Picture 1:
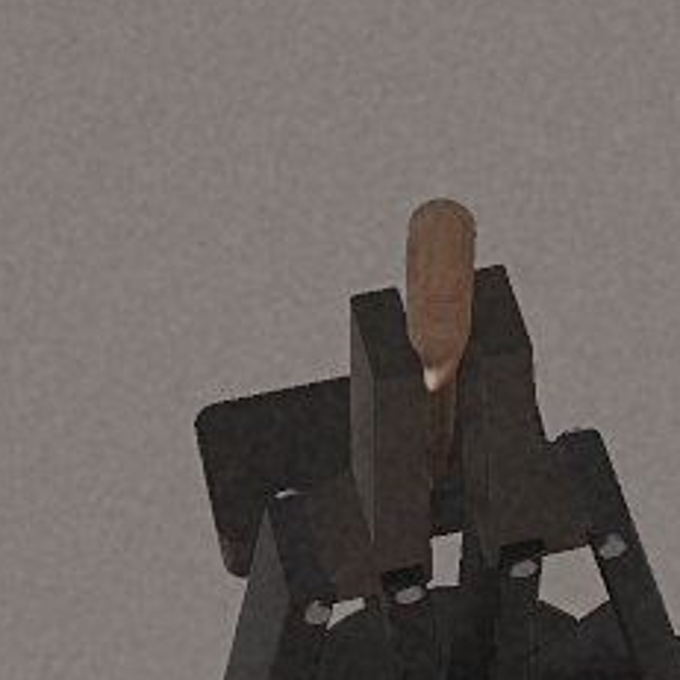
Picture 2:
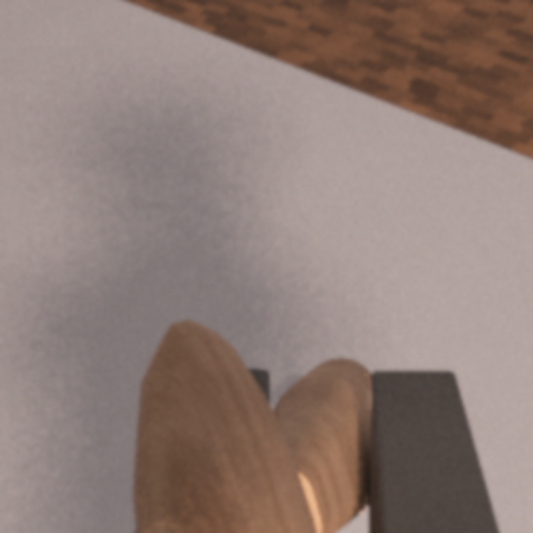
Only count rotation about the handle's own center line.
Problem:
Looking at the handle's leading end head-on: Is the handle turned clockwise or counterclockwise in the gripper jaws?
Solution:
clockwise
